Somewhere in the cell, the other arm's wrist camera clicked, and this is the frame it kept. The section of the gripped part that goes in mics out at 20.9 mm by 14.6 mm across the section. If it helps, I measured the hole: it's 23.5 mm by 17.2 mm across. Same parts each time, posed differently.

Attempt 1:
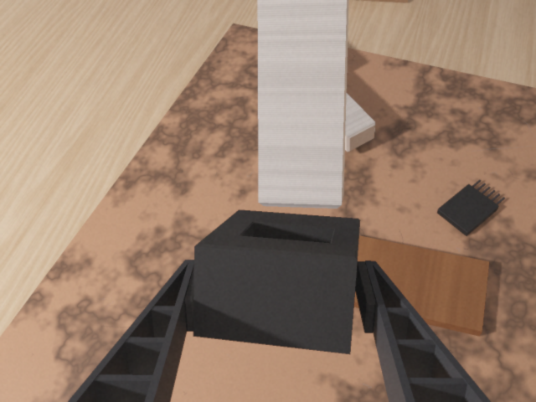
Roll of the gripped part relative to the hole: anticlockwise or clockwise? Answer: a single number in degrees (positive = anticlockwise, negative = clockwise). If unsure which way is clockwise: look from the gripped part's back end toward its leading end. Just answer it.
0

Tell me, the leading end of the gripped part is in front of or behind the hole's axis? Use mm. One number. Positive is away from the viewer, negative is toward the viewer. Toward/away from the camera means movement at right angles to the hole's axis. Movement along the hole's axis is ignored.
-4.0

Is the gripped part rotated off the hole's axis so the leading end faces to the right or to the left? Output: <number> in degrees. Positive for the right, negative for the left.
2
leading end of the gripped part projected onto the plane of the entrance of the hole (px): (300, 235)
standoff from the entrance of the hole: 8.9 mm

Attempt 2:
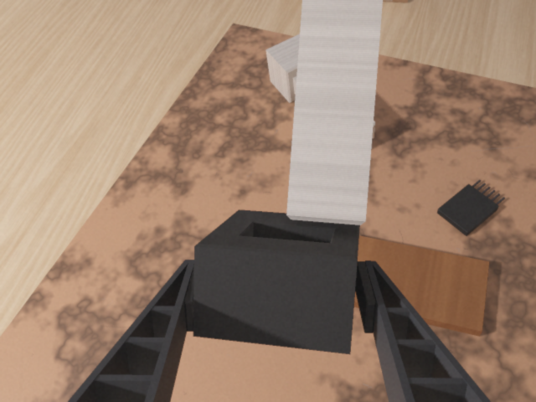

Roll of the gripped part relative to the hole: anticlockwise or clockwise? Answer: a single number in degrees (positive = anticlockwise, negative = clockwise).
1

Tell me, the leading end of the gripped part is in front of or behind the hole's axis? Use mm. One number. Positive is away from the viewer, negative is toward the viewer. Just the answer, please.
3.3

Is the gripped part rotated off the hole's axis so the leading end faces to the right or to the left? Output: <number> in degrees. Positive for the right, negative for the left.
-1
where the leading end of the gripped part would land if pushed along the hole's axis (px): (325, 230)
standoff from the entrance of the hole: 2.7 mm

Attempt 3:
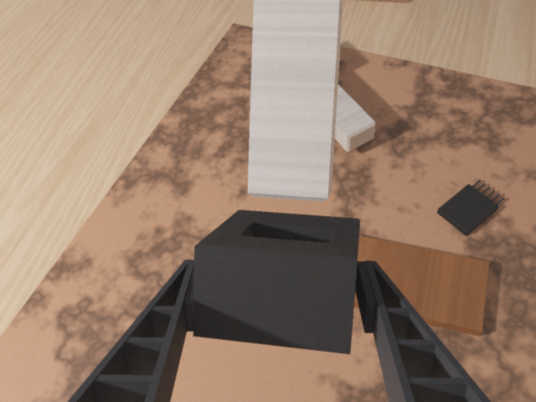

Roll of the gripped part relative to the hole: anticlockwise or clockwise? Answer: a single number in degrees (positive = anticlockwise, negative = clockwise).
0

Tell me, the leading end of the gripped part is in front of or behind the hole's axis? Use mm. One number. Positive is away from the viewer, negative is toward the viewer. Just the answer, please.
0.0

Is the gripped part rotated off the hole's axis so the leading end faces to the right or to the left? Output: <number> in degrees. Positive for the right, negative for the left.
0
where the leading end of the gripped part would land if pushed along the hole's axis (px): (289, 231)
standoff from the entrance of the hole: 10.1 mm

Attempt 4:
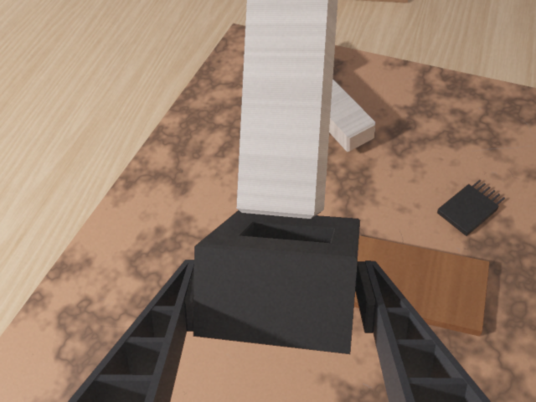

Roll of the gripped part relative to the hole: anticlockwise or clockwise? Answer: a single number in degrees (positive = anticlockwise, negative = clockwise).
-6

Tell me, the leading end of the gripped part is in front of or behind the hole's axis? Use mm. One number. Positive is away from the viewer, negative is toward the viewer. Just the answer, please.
0.3

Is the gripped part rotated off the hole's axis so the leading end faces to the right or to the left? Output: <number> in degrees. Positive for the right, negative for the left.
-1
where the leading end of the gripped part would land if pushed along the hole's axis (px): (280, 230)
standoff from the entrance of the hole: 5.0 mm

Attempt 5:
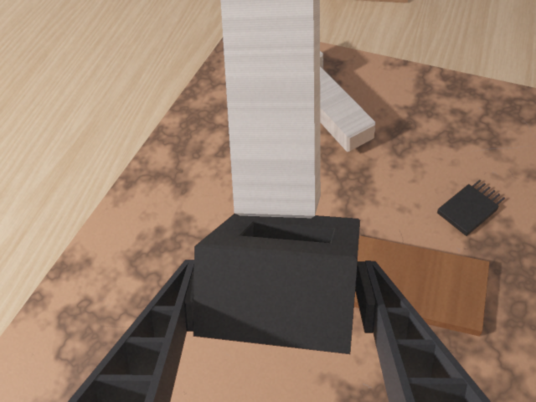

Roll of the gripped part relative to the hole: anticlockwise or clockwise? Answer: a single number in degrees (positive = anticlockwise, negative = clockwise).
0

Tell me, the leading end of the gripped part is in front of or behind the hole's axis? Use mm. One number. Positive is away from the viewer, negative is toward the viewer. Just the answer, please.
-2.5

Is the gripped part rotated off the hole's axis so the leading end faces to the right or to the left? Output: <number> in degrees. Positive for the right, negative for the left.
4
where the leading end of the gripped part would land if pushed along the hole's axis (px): (277, 233)
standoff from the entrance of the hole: 6.9 mm

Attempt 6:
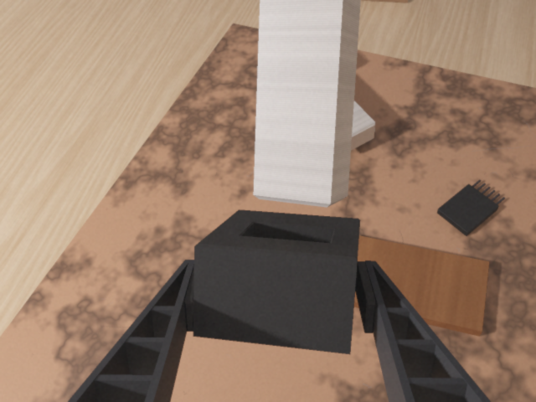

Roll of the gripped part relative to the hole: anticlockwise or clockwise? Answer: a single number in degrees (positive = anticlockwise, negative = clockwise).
-14

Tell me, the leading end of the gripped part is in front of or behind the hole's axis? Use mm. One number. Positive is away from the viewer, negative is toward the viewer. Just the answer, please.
-4.4

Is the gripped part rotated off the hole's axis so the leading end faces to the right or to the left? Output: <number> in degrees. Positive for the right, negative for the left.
0
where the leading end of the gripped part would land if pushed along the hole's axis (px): (299, 235)
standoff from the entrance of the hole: 9.8 mm

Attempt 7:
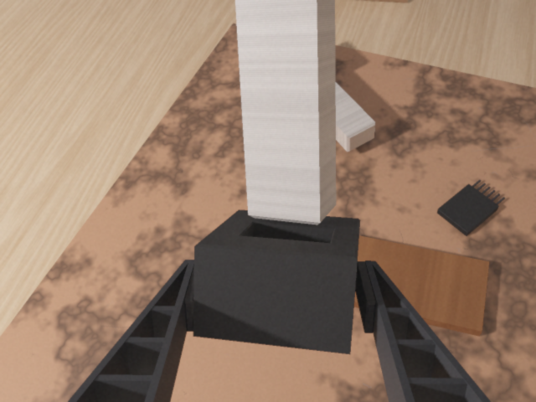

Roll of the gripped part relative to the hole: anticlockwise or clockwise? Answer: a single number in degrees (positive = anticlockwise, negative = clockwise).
-13

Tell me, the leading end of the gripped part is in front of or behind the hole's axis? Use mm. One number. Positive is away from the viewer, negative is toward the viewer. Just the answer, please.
5.1

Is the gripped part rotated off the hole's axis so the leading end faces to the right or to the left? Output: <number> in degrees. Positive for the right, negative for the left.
4
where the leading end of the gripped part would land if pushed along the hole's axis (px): (292, 227)
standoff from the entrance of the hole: 4.0 mm

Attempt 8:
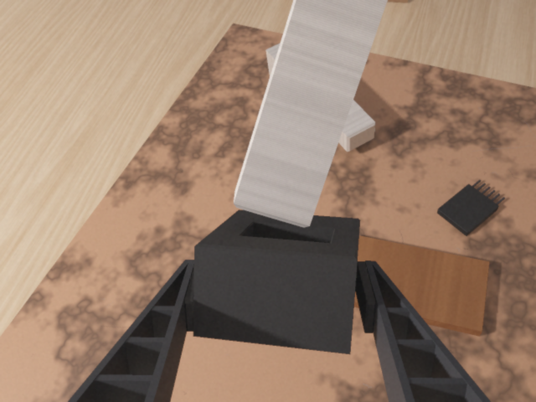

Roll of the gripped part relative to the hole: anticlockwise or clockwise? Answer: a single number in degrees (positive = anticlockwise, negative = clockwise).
13

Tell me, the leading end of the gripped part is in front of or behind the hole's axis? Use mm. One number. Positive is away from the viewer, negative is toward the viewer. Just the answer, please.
1.1

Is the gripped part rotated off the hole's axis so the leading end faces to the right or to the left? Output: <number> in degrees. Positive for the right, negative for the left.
-15
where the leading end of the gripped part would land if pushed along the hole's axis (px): (268, 229)
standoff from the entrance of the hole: 5.1 mm
